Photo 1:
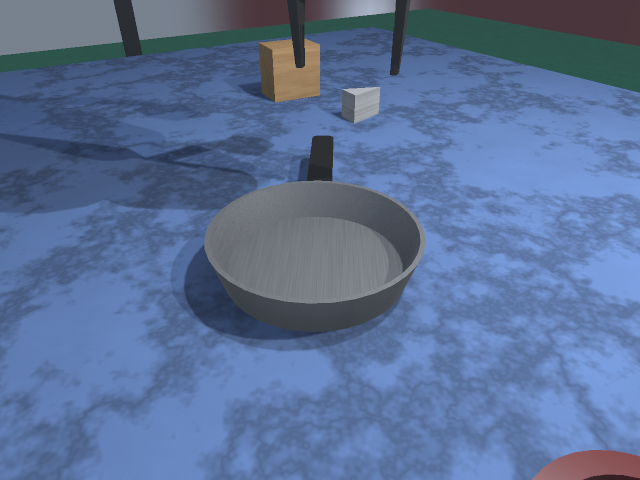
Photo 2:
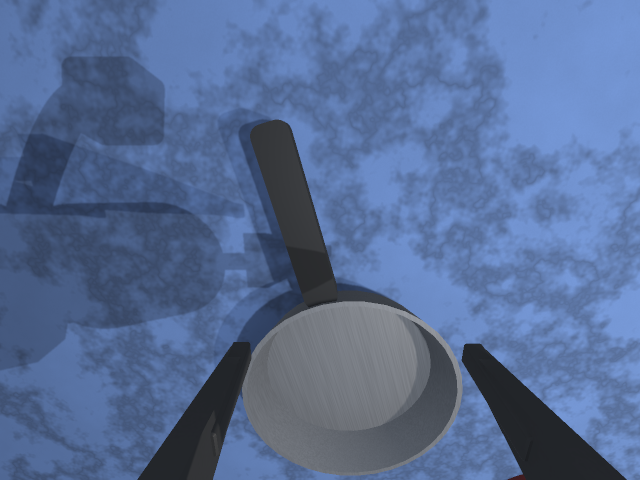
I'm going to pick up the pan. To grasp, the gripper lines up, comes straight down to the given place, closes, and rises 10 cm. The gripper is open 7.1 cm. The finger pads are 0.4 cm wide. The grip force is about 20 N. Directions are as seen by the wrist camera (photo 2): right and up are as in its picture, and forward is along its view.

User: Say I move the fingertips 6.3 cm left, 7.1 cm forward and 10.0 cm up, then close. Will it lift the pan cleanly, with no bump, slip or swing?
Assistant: No

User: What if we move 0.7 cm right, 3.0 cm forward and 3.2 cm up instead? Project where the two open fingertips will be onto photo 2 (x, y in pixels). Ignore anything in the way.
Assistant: (282, 253) and (445, 253)

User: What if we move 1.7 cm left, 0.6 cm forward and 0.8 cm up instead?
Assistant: (206, 320) and (404, 322)

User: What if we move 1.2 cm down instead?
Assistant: (251, 385) and (462, 387)

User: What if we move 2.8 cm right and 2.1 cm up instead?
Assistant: (334, 287) and (546, 288)
